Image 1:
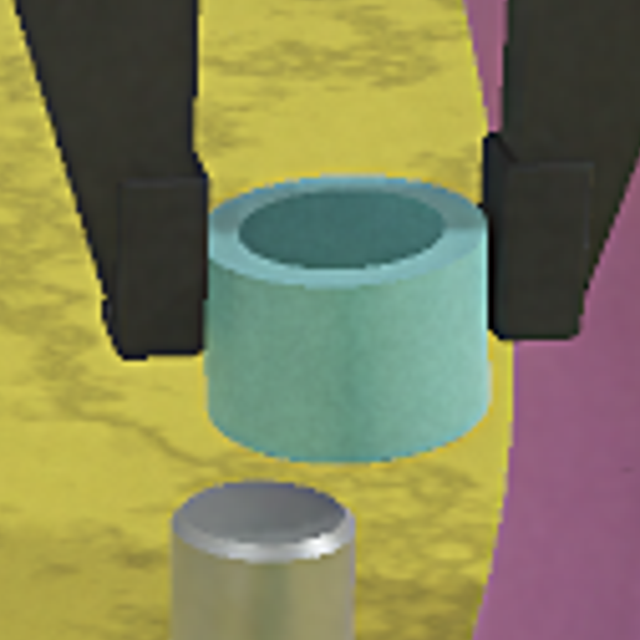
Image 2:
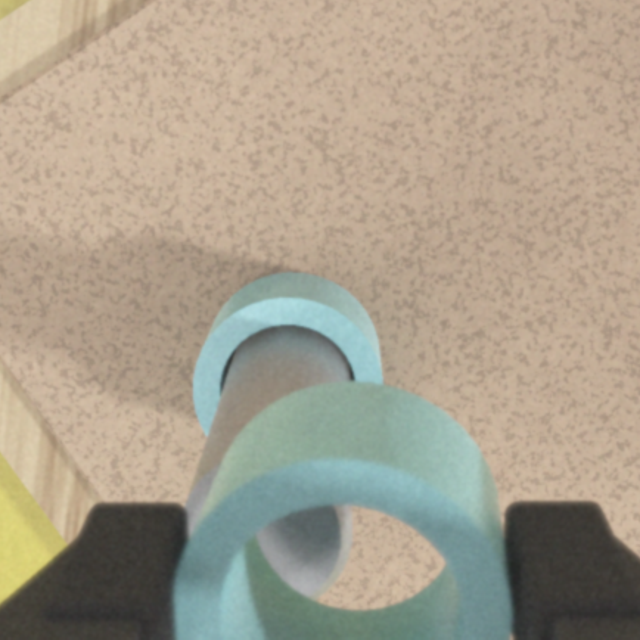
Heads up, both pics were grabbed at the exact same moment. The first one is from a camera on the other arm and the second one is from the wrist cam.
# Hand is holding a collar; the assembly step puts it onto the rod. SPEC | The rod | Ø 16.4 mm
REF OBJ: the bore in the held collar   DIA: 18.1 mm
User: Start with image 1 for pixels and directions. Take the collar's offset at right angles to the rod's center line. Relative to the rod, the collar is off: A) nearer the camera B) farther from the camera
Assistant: B
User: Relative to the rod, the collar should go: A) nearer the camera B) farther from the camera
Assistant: A
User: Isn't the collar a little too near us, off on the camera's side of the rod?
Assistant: No
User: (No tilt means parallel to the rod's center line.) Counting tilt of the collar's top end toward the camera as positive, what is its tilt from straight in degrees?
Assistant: 4°
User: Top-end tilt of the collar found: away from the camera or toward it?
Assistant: The top end is tilted 4° toward the camera.
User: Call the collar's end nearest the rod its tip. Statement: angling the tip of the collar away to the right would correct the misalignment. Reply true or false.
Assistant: false
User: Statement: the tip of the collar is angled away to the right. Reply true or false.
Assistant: true
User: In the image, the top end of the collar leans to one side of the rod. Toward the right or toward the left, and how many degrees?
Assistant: Toward the left, 4°
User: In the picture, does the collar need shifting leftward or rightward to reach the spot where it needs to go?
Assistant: It needs shifting leftward.
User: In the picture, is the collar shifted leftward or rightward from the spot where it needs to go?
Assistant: It's shifted rightward.
